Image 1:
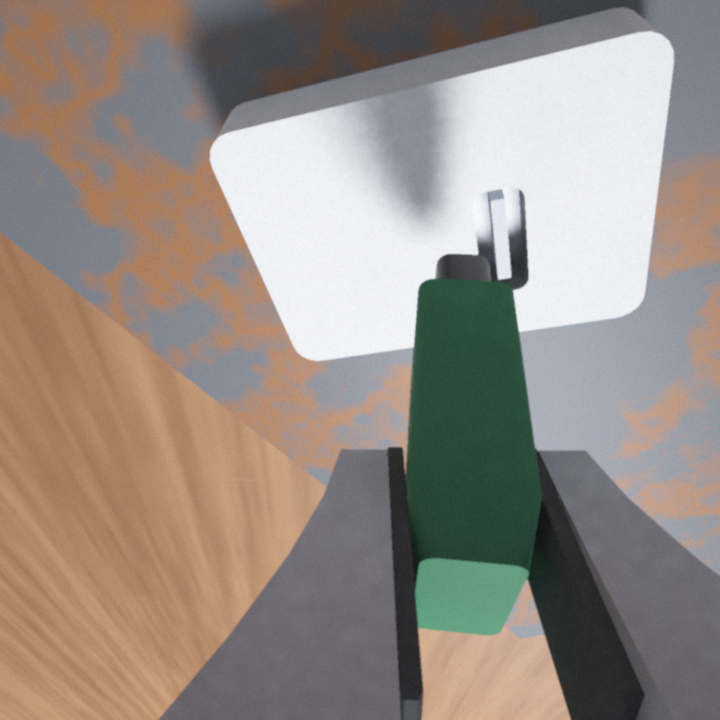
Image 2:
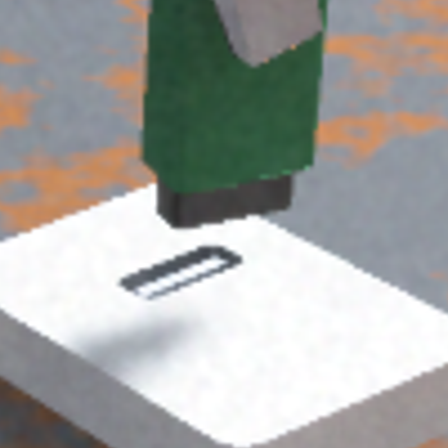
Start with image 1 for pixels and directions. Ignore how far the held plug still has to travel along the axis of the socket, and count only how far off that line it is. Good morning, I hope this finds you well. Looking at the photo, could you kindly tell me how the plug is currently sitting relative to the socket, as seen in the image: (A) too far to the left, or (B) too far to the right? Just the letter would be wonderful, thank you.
A
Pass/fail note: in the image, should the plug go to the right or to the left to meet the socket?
To the right
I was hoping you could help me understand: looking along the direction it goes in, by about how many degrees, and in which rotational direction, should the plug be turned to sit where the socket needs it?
14° counterclockwise
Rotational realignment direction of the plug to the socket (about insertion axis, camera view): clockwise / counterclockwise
counterclockwise
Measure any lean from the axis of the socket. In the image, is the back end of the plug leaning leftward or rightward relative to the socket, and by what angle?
Leftward, 3°
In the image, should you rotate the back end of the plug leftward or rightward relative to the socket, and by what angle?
Rightward, 3°
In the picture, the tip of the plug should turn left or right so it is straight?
left
